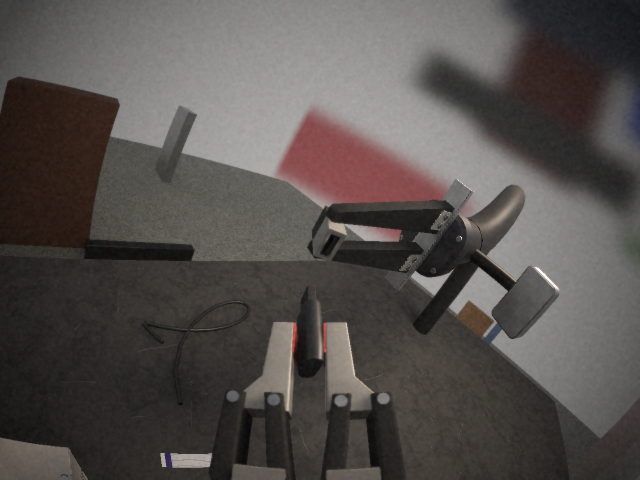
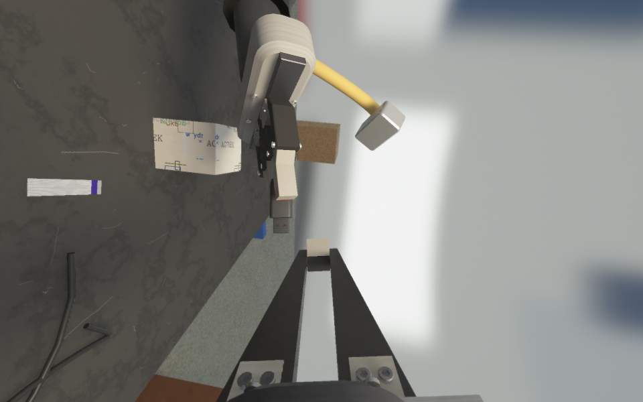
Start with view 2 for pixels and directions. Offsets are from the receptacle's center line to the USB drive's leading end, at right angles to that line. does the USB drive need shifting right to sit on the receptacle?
yes

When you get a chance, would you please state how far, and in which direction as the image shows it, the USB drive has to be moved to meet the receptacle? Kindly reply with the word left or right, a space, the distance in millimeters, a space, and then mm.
right 28.5 mm

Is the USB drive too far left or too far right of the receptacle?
left
